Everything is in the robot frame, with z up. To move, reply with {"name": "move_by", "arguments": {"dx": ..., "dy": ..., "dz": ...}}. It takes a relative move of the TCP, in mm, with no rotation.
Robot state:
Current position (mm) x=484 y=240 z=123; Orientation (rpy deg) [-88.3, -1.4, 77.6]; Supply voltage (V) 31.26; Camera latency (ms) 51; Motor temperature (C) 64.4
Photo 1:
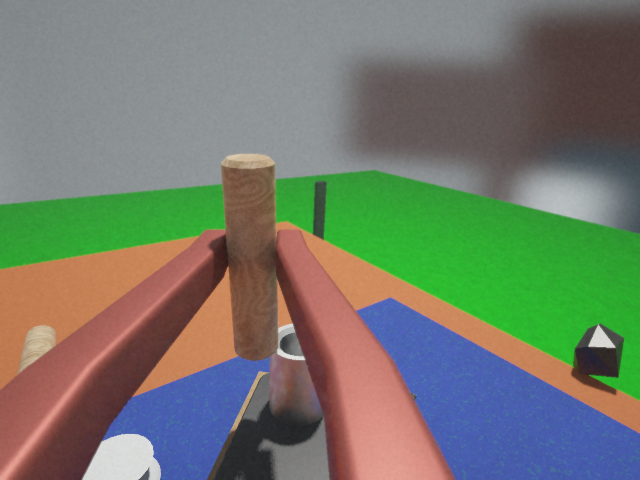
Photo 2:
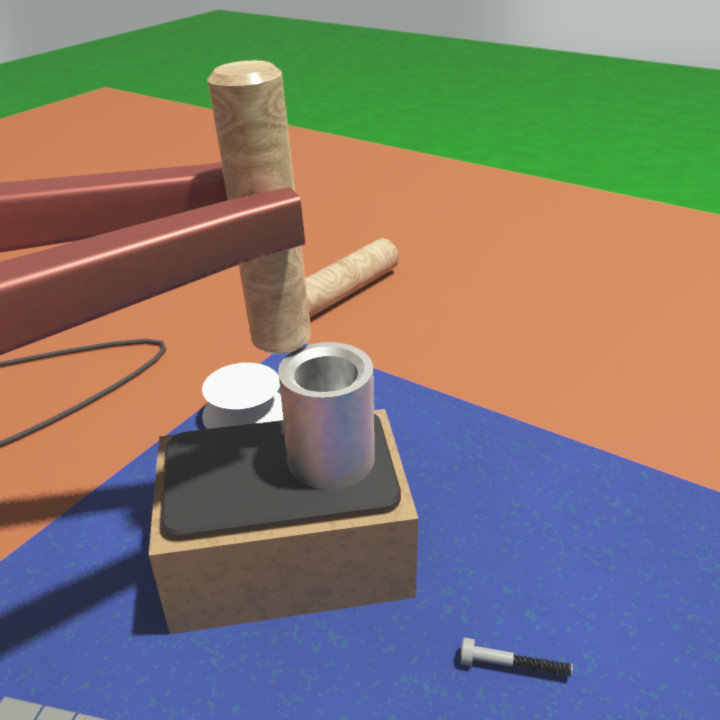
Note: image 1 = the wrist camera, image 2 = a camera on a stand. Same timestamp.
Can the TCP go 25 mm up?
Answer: {"name": "move_by", "arguments": {"dx": 0, "dy": 0, "dz": 25}}
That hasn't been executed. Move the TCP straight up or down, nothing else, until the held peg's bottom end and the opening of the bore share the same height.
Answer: {"name": "move_by", "arguments": {"dx": 0, "dy": 0, "dz": 0}}
